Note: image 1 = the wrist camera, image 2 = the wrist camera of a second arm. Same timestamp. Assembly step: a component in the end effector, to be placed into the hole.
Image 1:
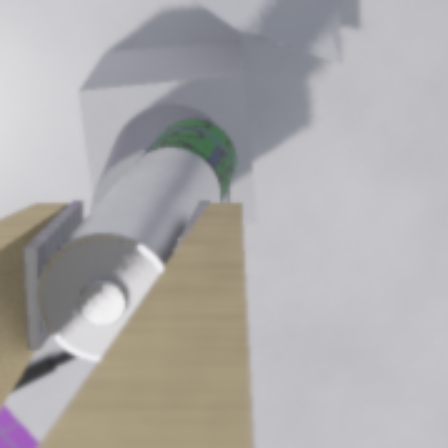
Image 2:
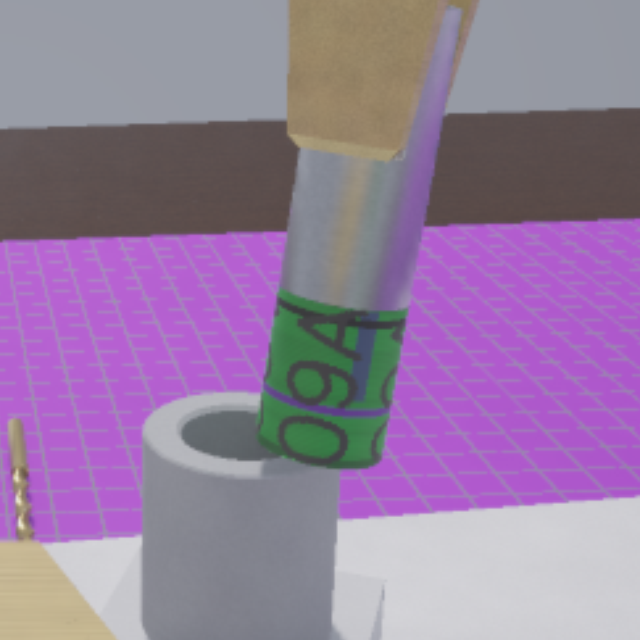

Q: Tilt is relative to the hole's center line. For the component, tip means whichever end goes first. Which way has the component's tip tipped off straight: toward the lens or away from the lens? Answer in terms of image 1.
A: Away from the lens, by 3°.
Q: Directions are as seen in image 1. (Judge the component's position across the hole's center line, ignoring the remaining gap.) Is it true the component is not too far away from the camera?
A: Yes
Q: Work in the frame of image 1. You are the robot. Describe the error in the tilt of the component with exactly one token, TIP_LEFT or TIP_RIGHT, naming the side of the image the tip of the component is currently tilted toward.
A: TIP_RIGHT
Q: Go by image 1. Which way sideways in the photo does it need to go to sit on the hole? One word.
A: left
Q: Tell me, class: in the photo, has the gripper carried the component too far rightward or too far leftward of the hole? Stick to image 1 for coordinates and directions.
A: It has carried it too far rightward.
